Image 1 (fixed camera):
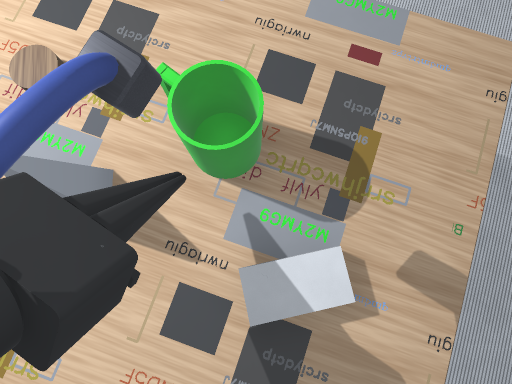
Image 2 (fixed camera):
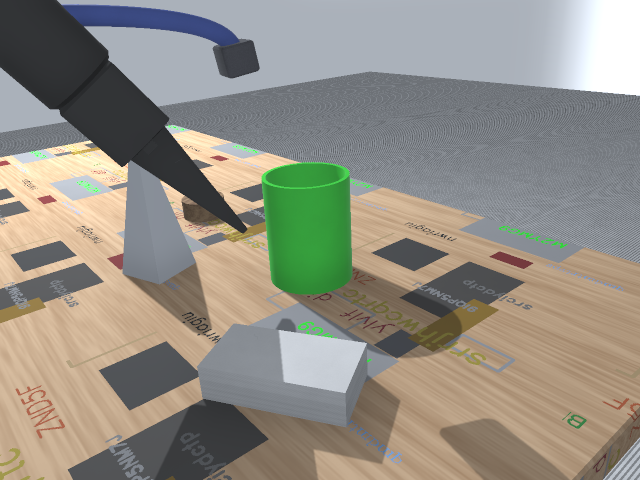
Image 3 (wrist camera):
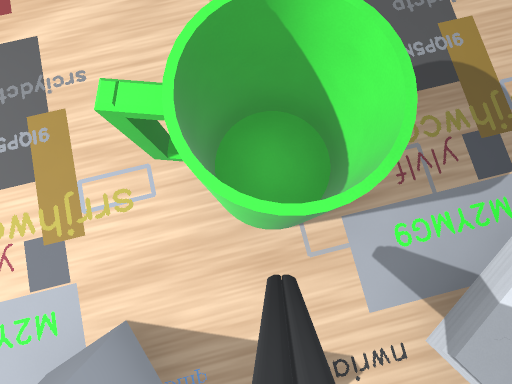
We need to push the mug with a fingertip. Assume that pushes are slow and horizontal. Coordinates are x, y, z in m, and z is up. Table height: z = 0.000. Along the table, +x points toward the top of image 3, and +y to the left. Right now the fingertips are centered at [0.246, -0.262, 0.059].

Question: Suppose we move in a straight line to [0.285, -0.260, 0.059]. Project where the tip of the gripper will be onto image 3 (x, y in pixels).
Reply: [273, 183]

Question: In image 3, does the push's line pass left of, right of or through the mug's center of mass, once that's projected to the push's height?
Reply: Through it

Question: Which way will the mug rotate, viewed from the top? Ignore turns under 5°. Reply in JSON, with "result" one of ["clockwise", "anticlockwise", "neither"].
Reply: {"result": "neither"}

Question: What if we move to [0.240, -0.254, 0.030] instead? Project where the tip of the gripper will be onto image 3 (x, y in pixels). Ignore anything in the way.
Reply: [258, 285]

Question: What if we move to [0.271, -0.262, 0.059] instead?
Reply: [280, 215]

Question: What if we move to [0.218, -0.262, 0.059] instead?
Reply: [282, 355]
